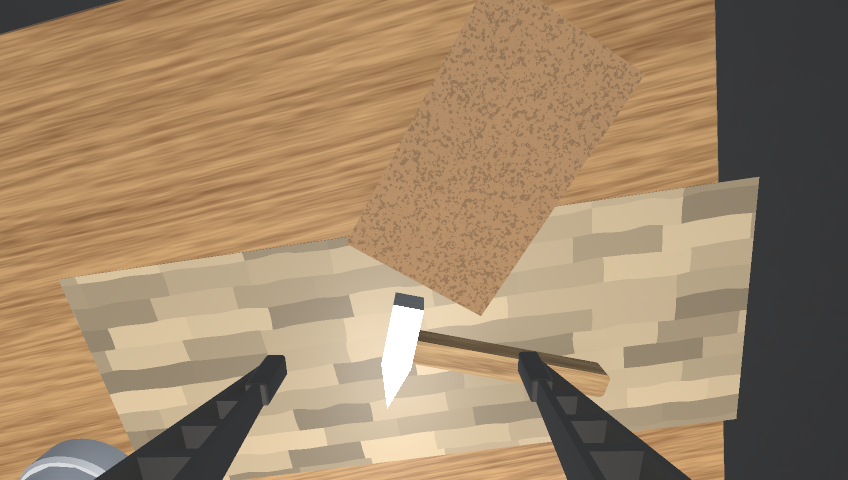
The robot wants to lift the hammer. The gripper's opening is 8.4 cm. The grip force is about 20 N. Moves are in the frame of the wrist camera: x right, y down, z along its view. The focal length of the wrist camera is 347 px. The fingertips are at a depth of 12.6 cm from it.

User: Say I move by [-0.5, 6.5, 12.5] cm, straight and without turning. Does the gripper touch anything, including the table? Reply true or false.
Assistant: false

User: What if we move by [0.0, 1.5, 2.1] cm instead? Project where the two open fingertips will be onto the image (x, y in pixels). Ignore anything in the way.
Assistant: [306, 383] and [504, 380]

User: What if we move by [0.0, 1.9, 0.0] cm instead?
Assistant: [286, 416] and [517, 413]
